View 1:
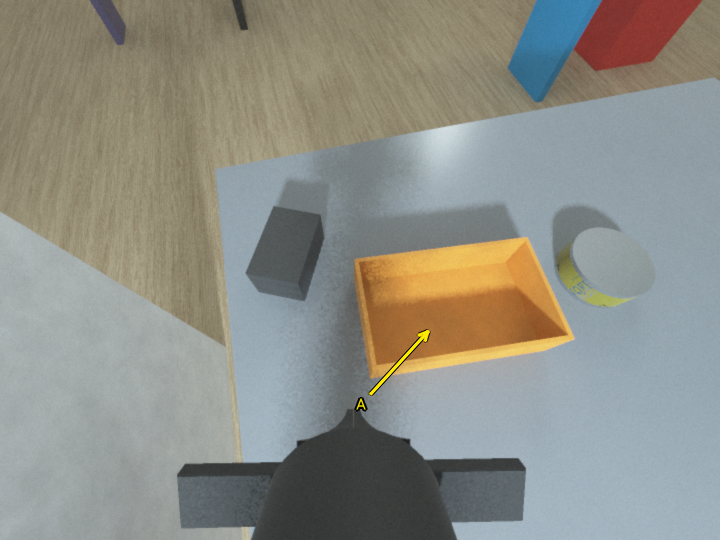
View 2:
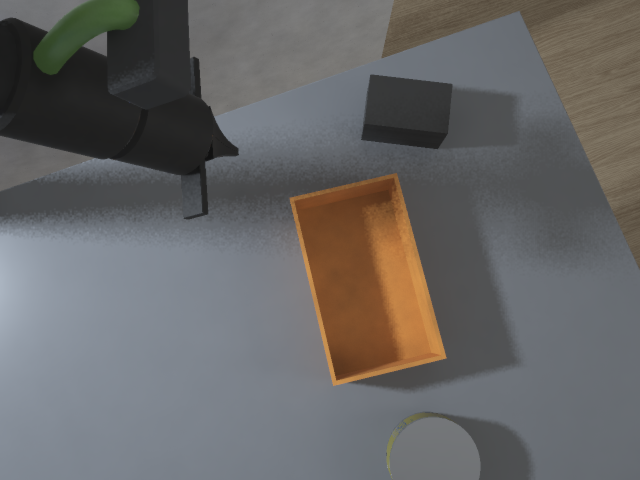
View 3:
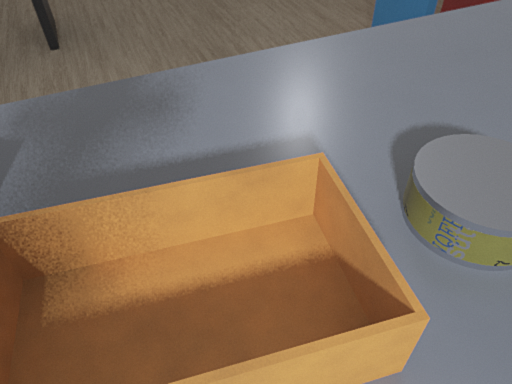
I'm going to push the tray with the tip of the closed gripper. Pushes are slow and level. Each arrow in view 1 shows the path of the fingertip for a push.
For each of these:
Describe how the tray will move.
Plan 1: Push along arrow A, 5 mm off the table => It slides, and turns clockwise by about 10° (seen from above).
